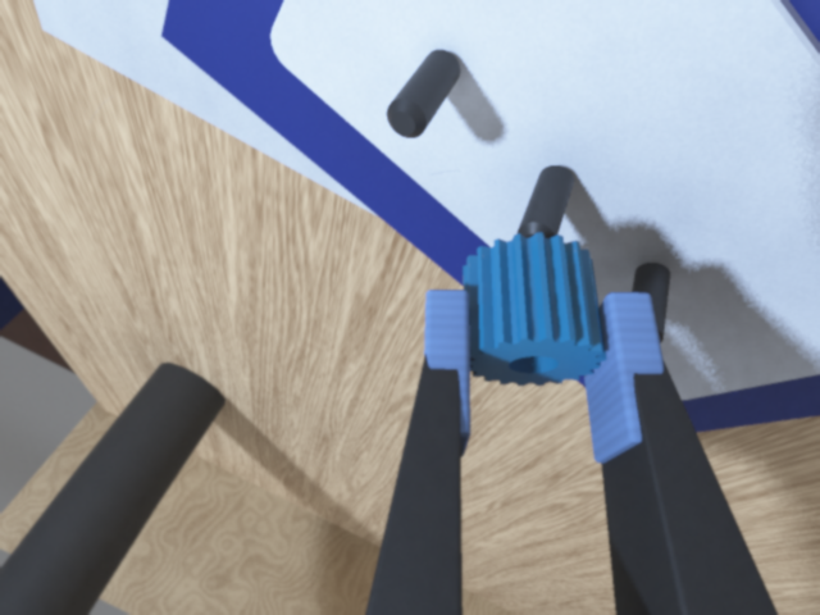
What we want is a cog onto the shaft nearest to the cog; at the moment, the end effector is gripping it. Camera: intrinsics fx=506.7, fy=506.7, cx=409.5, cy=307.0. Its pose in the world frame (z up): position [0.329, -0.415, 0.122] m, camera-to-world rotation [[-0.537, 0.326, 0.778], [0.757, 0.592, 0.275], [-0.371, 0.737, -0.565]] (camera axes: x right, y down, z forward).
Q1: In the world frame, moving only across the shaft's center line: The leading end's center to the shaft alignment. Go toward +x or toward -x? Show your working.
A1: Move to the right ≈ -0.2 mm, along [-0.54, 0.84, 0.00]
Move away from the viewer ≈ 1.8 mm, along [0.84, 0.54, 0.00]
x: -0.2 × -0.54 + 1.8 × 0.84 = 1.6 mm
Answer: +x
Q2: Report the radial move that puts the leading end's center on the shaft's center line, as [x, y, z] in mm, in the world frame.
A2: [1.6, 0.8, 0.0]
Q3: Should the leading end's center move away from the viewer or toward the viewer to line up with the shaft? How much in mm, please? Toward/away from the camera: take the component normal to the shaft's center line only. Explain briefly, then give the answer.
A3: Leading end at (526, 269), shaft at (534, 243)
Gap along the axis ≈ 8.8 mm
Pushed straight on, it lands at (537, 236)
Its miss has a component of 6.8 px toward the viewer
Scale that way ≈ 3.86 px/mm
Offset = 6.8 / 3.86 = 1.8 mm
Answer: 1.8 mm away
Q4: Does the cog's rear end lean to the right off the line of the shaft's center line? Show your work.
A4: Leading end at (526, 269)
10 mm back along its center line: (529, 319)
If it were straight, that would be at (511, 309)
The difference has a component of 20.2 px to the right
At about 5.98 px/mm, that's 20.2 / 5.98 = 3.4 mm
Its rear end leans asin(3.4 / 10) = 20° that way, so its leading end points to the left
Answer: yes
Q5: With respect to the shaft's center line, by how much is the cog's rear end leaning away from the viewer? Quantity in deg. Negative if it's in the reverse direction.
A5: 11
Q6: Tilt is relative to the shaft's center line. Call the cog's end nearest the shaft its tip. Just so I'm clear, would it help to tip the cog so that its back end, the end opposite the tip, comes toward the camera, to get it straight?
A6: Yes
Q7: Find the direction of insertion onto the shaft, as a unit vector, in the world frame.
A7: [0.00, 0.00, -1.00]
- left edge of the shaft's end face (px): (522, 239)
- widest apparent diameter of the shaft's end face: 24 px
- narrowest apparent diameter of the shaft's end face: 17 px
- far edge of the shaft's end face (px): (531, 251)
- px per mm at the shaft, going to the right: 5.3
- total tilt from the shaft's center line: 22 deg
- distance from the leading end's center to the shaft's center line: 1.8 mm
